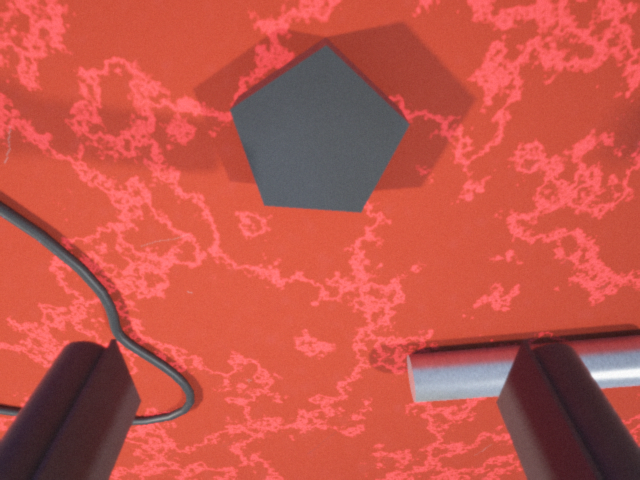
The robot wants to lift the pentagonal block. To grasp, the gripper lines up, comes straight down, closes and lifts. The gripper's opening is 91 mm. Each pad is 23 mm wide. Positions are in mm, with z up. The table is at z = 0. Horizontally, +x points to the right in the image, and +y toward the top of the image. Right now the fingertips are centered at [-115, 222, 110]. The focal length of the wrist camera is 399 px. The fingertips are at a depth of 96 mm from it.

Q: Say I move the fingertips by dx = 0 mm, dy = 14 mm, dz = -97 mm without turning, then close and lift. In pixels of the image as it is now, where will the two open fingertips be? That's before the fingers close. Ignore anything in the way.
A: [211, 157] and [427, 158]

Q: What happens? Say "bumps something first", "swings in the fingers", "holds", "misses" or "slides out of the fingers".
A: holds

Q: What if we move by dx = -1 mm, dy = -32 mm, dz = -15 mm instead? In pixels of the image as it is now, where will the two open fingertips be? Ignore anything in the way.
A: [174, 395] and [460, 397]

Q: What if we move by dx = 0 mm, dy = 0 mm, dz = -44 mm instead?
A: [182, 260] and [456, 262]

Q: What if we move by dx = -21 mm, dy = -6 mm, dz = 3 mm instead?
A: [44, 394] and [418, 396]
